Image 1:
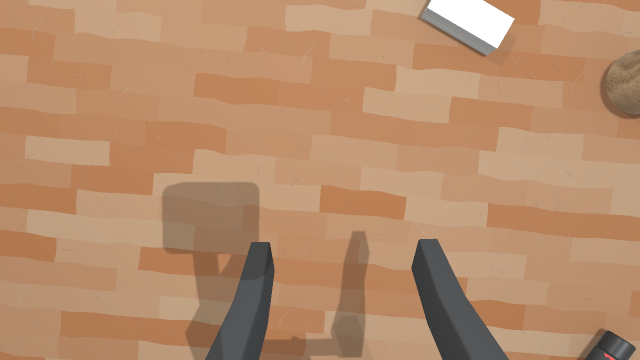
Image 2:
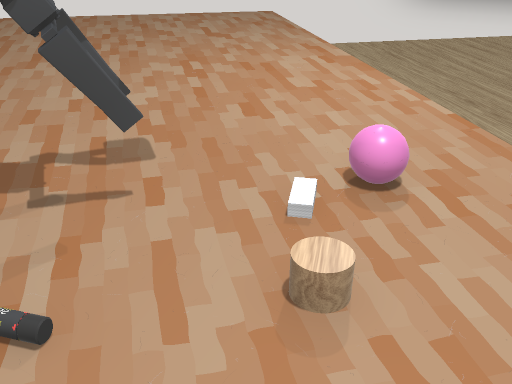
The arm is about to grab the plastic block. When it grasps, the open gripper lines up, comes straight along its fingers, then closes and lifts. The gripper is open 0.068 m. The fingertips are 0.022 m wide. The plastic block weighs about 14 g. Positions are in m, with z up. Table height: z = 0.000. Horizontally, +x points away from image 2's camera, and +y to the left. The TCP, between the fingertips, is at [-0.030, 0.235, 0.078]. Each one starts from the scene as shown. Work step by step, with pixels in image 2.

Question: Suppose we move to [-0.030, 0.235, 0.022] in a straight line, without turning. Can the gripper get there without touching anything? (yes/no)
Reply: Path of the gripper's tip: [126, 109] to [132, 163]
Height above the table: 0.078 m to 0.022 m
Nothing is in the way.
Answer: yes

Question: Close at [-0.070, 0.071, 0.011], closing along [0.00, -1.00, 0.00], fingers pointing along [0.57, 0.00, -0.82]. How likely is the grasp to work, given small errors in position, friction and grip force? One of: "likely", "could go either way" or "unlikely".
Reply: Open fingertips: [265, 194] and [338, 194]
Their height above the table: 0.011 m
Way in: clear.
The fingers overlap it by 0.011 m from their tips.
Width at the pads: 0.024 m
Once gripped, the pads press on it head-on.
Weight: about 14 g
Center of mass: [302, 196]
The pads can hold that.
Answer: likely

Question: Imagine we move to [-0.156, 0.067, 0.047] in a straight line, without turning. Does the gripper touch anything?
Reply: Path of the gripper's tip: [126, 109] to [319, 205]
Height above the table: 0.078 m to 0.047 m
Nothing is in the way.
Answer: No

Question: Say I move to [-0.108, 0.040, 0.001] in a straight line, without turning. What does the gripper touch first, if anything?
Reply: Path of the gripper's tip: [126, 109] to [340, 225]
Height above the table: 0.078 m to 0.001 m
After 0.190 m, a finger hits the plastic block at [291, 189].
Answer: The plastic block

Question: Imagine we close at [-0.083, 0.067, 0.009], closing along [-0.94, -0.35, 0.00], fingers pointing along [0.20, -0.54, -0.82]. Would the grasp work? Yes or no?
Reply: Open fingertips: [292, 187] and [325, 221]
Their height above the table: 0.009 m
Way in: a finger hits the plastic block at [293, 183].
Answer: No
